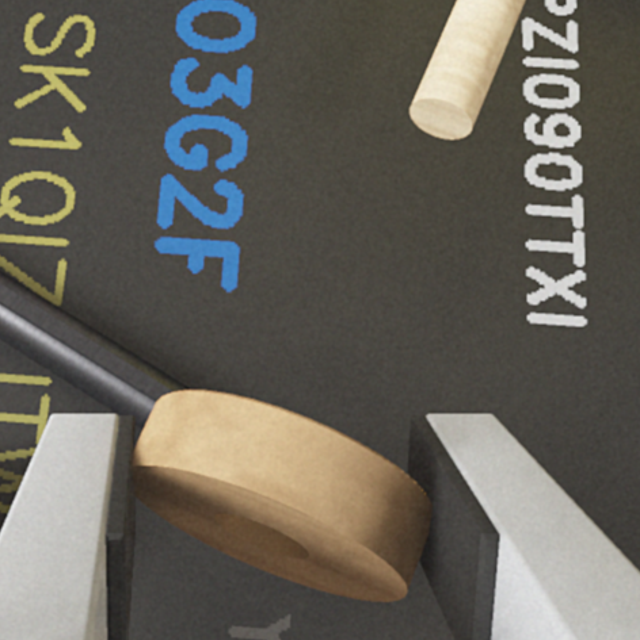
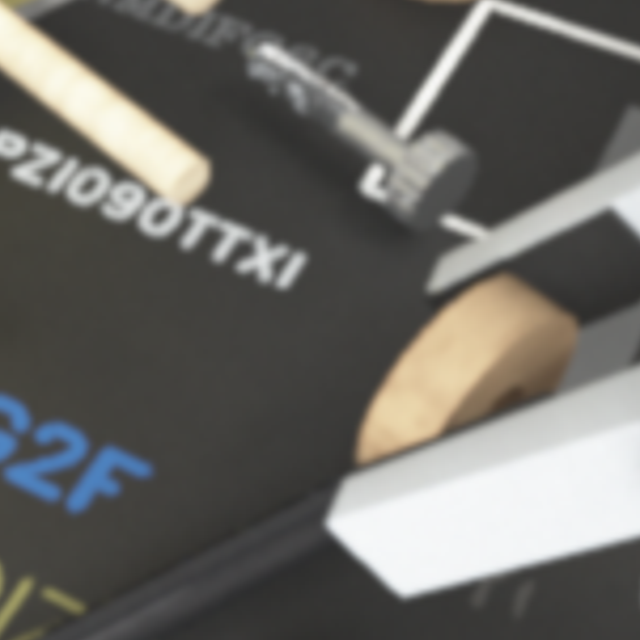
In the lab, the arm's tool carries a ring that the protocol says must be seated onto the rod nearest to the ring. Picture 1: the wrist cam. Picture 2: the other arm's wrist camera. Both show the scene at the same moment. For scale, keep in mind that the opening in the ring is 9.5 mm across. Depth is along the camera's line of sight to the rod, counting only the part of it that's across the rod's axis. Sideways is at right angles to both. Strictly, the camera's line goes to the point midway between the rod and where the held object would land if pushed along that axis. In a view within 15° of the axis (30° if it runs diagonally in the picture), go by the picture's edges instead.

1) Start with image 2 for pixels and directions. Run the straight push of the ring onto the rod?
Yes. It's lined up and straight, so slide it straight on.
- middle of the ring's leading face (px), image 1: (292, 462)
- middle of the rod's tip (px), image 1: (440, 118)
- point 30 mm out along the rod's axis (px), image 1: (338, 359)
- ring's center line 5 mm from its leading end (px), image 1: (272, 509)
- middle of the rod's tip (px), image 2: (189, 182)
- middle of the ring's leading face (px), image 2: (441, 377)
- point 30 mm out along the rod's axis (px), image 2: (364, 319)
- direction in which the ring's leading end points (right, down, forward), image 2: [-0.66, -0.51, 0.55]
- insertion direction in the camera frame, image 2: [-0.65, -0.52, 0.55]
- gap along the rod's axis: 41.9 mm
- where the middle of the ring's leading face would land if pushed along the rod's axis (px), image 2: (188, 179)
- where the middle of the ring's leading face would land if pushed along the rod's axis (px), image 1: (440, 115)
